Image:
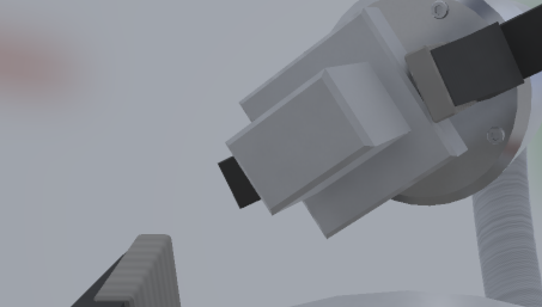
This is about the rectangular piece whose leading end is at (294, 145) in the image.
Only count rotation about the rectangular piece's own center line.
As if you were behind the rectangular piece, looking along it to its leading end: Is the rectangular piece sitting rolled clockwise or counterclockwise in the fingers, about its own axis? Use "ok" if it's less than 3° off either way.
Clockwise

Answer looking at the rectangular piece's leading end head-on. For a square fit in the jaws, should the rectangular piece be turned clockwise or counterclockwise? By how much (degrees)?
Clockwise, 9°

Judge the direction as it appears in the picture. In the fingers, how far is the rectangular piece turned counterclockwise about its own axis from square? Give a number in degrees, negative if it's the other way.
9
